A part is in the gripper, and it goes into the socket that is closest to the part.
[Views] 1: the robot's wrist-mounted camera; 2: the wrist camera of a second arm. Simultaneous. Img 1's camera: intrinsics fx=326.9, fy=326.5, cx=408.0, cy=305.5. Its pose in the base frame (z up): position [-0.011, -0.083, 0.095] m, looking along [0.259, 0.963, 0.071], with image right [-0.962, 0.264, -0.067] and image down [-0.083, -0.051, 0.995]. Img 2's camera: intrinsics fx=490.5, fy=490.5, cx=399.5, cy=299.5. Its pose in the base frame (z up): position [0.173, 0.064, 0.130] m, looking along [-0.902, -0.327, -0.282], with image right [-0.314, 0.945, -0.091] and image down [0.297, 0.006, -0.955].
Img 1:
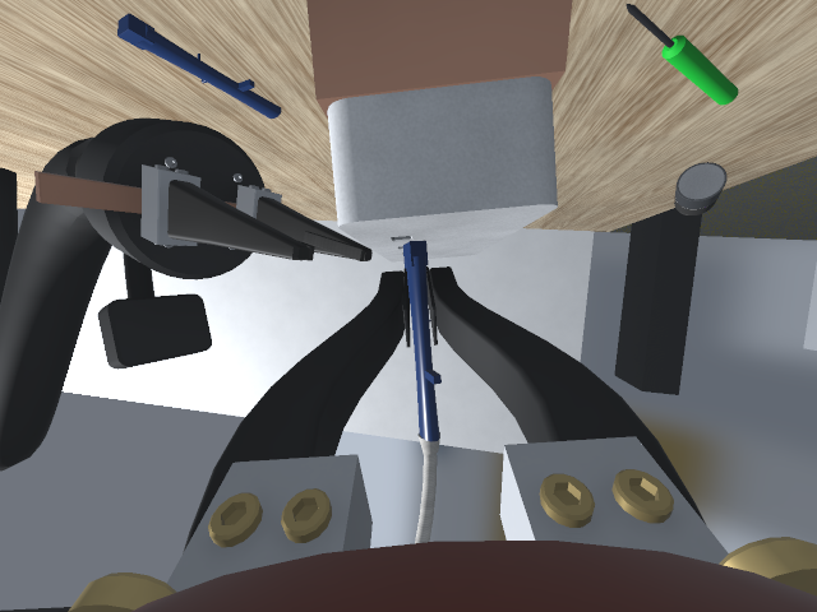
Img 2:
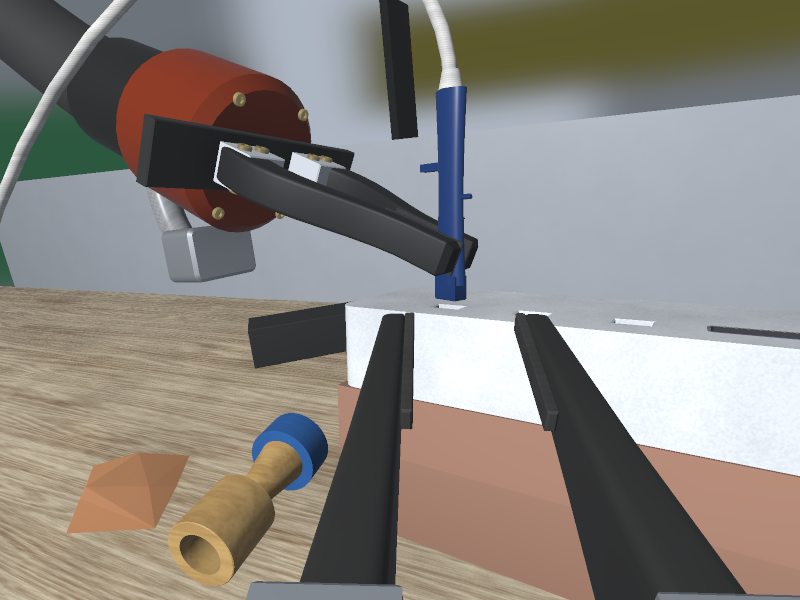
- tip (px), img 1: [414, 242]
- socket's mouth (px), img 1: [402, 238]
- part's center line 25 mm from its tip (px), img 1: [420, 315]
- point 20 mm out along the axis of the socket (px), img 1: [406, 296]
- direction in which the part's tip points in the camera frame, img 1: [-0.08, -0.99, -0.06]
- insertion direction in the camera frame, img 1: [-0.08, -0.99, -0.06]
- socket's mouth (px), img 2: [447, 306]
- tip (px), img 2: [450, 299]
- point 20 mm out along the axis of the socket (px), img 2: [447, 246]
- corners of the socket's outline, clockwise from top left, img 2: [430, 306], [439, 304], [465, 306], [457, 309]
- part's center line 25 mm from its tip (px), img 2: [450, 224]
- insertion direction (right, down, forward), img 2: [0.02, 0.99, 0.16]
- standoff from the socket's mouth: 1.8 mm
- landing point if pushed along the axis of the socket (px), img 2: [450, 304]
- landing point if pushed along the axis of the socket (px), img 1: [413, 237]

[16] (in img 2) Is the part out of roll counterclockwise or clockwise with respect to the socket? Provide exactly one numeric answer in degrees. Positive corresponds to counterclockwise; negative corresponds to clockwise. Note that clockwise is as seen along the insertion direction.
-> -18

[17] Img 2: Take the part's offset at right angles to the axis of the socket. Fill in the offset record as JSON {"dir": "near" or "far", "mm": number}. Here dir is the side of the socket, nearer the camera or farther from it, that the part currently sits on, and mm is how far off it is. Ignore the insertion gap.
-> {"dir": "far", "mm": 4.1}

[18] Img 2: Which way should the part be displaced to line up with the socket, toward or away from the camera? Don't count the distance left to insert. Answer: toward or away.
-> toward

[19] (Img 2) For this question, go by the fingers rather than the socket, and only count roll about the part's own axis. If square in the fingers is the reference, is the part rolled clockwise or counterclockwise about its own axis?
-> clockwise

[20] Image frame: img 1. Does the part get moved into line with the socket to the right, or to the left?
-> left

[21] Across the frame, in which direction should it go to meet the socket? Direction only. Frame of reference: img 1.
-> left
